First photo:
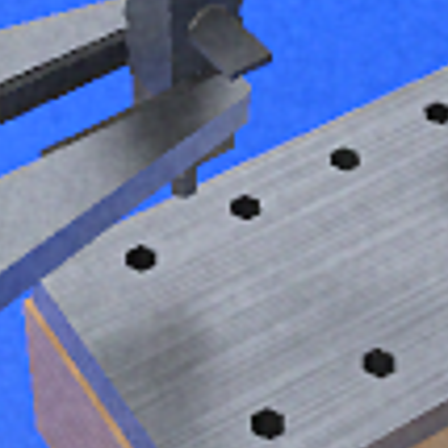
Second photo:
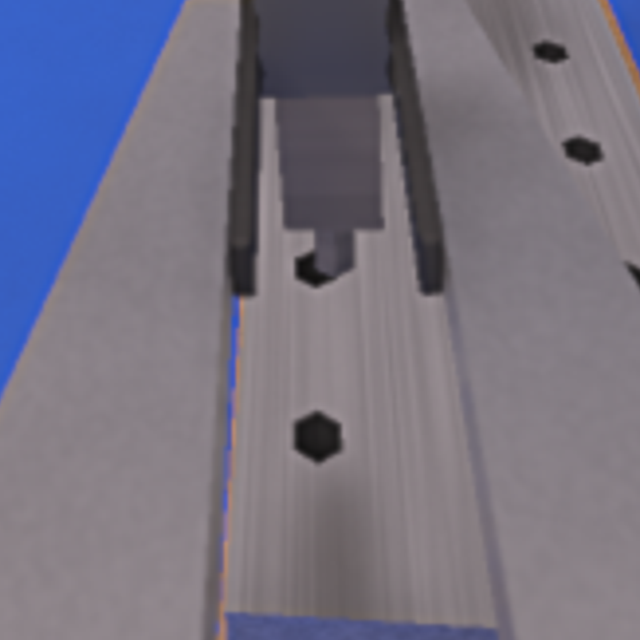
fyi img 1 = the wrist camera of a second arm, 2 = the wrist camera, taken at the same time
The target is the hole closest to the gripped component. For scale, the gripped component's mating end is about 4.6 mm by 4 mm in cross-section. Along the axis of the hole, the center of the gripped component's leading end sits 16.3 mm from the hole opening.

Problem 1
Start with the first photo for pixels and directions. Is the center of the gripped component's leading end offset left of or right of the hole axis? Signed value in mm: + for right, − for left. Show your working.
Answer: Bottom at (183, 188), hole at (141, 258)
Gap along the axis ≈ 16.3 mm
Pushed straight in, it lands at (180, 251)
Its miss has a component of 39.0 px right
Scale that way ≈ 6.17 px/mm
Offset = 39.0 / 6.17 = 6.3 mm
Final answer: 6.3
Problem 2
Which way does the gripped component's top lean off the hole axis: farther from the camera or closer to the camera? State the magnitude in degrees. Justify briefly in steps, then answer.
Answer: Bottom at (183, 188)
30 mm back along its center line: (183, 46)
If it were straight, that would be at (190, 50)
The difference has a component of 3.9 px farther from the camera
At about 5.17 px/mm, that's 3.9 / 5.17 = 0.8 mm
Its top leans asin(0.8 / 30) = 2° that way, so its bottom points closer to the camera
Final answer: farther, 2 deg
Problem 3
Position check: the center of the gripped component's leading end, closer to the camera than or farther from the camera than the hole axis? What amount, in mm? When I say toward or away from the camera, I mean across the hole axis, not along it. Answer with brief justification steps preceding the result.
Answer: The first photo: bottom at (183, 188), hole at (141, 258)
The second photo: bottom at (335, 260), hole at (317, 436)
Let g be the gap along the axis, d the offset away from the first photo's camera, and s the offset to the right in the first photo
s ≈ 6.3 mm
In the first photo it looks 10.9 mm out along the axis: 0.59 g + 0.81 d - 0.02 s = 10.9
In the second photo it looks 2.0 mm across the axis (right is positive): -0.83 d + 0.56 s = 2.0
Solving: g = 16.2 mm, d = 1.8 mm
Final answer: farther, 1.8 mm
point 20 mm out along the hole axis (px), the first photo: (142, 181)
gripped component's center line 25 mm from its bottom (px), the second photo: (324, 54)
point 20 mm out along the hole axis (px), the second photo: (315, 283)
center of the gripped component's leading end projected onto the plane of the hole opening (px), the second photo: (336, 380)
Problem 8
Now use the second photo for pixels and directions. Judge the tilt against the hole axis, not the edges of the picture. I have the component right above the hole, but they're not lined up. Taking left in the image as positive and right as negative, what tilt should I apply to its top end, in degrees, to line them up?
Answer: -2°
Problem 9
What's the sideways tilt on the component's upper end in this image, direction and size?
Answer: Left, 2°
